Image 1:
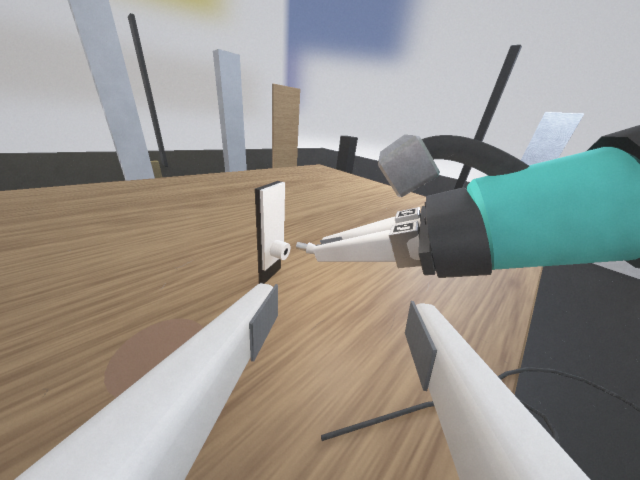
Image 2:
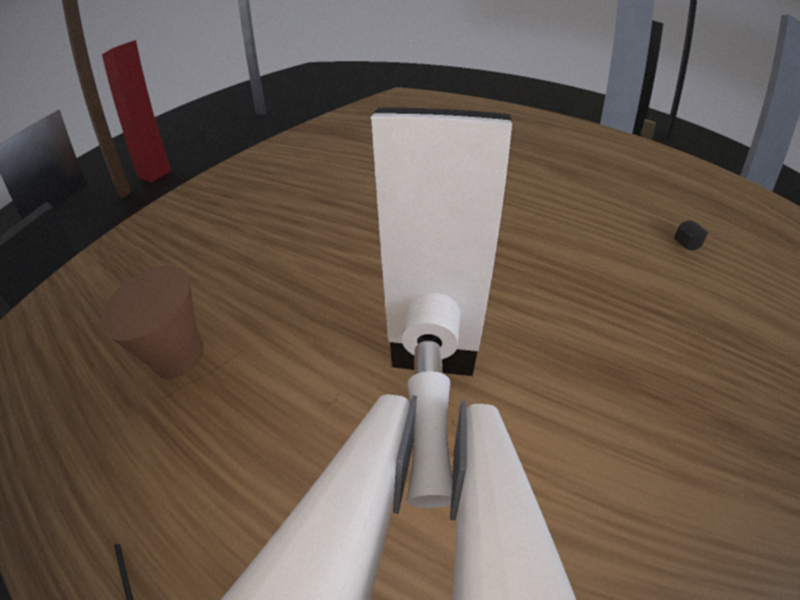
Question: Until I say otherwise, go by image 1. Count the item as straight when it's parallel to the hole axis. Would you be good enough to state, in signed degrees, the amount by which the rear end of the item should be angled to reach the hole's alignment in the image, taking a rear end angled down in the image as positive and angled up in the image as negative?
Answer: +4°
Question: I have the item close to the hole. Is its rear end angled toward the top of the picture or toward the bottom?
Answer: Top
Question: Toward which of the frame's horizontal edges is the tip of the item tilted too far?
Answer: Toward the bottom edge
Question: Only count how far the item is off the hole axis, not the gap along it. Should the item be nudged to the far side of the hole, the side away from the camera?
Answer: Yes
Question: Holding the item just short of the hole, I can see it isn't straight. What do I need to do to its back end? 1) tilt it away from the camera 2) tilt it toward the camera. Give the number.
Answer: 2
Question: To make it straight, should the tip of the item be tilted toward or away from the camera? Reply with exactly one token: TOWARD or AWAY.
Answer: AWAY
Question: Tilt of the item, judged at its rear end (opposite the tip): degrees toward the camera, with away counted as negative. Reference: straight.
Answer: -8°
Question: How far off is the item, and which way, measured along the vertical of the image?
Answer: 9.0 mm toward the top
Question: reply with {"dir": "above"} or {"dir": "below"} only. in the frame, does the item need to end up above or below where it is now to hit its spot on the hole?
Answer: {"dir": "below"}
